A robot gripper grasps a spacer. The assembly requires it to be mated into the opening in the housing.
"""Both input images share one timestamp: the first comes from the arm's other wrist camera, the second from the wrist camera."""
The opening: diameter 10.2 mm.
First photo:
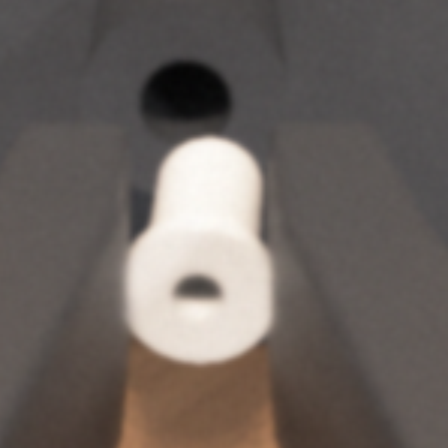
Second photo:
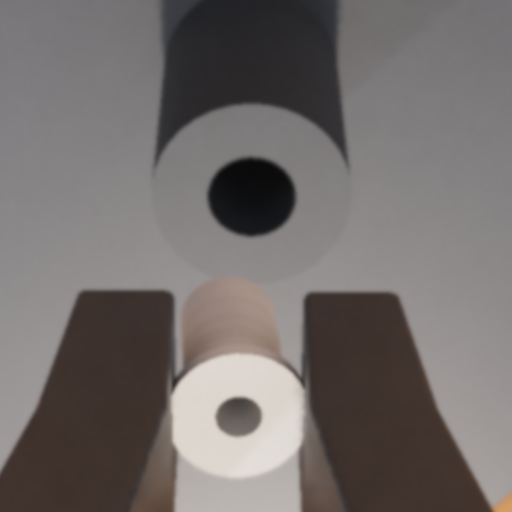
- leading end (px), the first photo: (210, 186)
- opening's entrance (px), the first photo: (185, 104)
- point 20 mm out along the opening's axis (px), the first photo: (184, 177)
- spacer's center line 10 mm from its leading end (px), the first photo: (204, 238)
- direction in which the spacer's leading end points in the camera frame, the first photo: [0.06, -0.46, 0.89]
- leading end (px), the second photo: (228, 320)
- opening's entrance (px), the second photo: (251, 197)
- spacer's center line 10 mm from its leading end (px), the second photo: (233, 366)
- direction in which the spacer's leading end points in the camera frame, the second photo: [-0.09, -0.49, 0.87]
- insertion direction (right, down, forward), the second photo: [-0.03, -0.55, 0.83]
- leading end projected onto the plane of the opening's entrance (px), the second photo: (229, 207)
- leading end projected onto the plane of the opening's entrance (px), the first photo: (208, 92)
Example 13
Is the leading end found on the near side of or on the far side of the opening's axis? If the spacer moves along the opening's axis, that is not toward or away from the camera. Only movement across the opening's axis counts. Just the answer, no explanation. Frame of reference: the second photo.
far side
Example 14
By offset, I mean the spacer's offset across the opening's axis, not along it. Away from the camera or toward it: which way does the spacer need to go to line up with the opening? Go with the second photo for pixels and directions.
toward
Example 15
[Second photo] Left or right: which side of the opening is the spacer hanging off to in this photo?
left
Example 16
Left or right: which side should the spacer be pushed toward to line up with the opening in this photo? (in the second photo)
right
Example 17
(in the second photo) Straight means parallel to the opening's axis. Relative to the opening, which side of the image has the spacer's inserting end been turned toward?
Left
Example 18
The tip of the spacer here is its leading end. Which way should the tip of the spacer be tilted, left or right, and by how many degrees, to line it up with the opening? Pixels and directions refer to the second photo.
Right, 3 degrees
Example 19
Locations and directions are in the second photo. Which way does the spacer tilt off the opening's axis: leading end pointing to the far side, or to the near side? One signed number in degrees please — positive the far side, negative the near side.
4
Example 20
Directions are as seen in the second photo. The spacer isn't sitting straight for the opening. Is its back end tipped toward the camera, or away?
Toward
